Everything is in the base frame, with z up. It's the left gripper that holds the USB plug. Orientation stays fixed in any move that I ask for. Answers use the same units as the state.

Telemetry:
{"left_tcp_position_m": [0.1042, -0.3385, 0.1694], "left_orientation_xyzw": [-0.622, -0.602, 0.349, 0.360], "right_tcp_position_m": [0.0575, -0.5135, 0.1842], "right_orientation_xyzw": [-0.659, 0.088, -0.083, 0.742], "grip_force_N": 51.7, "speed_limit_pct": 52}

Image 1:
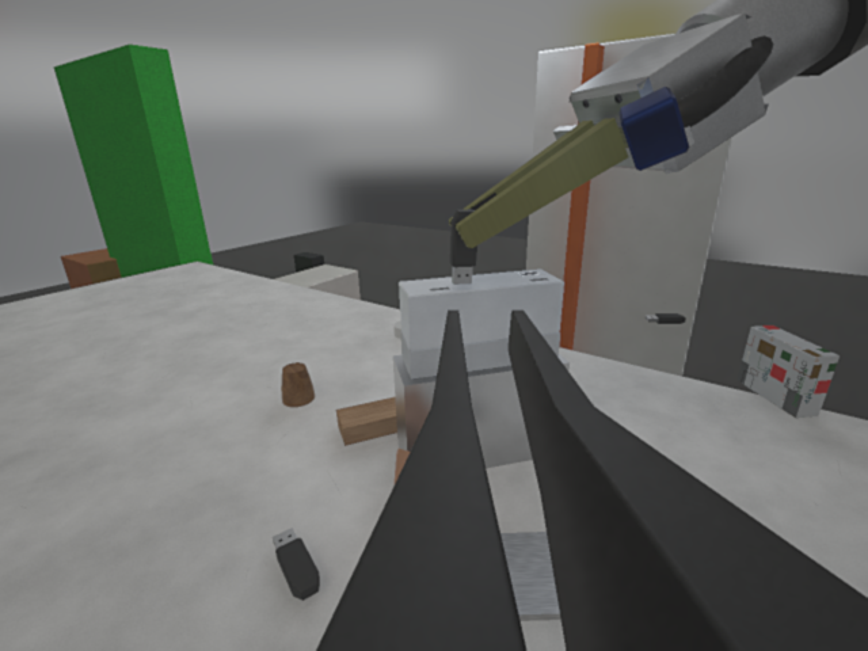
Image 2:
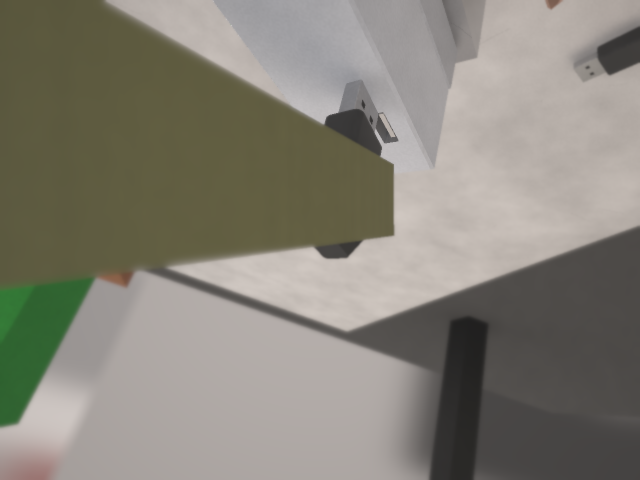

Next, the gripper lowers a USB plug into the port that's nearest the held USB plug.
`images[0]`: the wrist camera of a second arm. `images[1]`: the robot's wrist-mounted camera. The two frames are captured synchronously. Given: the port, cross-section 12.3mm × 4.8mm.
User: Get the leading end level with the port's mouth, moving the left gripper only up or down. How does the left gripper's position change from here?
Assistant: [0.0000, 0.0000, -0.0026]
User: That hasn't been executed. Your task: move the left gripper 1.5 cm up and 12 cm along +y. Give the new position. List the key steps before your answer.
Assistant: Now at [0.1042, -0.3385, 0.1694]
Move by [0.0000, 0.1200, 0.0150]
x: 0.1042 + 0.0000 = 0.1042
y: -0.3385 + 0.1200 = -0.2185
z: 0.1694 + 0.0150 = 0.1844
Final answer: [0.1042, -0.2185, 0.1844]
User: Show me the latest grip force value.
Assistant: 51.7 N
